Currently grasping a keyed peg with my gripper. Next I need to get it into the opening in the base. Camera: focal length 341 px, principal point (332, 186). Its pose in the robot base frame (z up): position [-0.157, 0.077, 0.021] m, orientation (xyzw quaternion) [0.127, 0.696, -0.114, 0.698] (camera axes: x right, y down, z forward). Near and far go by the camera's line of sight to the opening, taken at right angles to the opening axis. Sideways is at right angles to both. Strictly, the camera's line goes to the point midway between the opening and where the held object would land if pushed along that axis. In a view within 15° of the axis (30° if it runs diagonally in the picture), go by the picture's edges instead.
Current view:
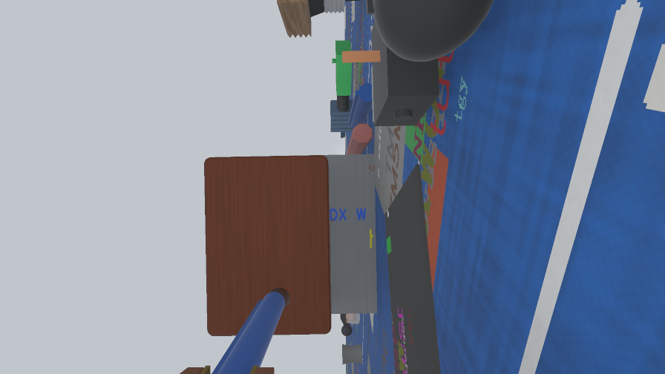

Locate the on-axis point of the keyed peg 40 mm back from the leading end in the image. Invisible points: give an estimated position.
(248, 353)
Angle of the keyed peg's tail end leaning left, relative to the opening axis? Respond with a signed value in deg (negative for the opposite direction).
0
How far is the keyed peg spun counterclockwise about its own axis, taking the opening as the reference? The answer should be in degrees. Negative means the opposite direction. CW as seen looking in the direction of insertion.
-1
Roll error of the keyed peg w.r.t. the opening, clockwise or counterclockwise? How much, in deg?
clockwise, 1°
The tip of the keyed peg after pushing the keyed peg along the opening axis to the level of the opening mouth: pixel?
(277, 295)
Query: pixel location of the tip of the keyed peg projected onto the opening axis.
(275, 306)
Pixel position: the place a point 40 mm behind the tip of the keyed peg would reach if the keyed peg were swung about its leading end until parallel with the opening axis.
(248, 353)
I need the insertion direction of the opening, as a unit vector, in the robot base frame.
[0.94, -0.34, 0.00]
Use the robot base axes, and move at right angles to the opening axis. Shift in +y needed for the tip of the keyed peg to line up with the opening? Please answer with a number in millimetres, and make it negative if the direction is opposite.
1.3
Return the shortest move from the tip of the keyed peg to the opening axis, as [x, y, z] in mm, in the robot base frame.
[0.5, 1.3, -0.4]
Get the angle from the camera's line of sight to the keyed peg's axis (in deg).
21°
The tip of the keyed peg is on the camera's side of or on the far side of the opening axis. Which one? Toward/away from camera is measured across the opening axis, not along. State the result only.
camera's side
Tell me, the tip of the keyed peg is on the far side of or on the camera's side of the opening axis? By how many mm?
camera's side, 1.0 mm
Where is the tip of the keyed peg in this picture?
(274, 302)
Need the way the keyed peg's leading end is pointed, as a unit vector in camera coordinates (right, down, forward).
[0.00, 0.00, 1.00]
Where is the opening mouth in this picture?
(279, 298)
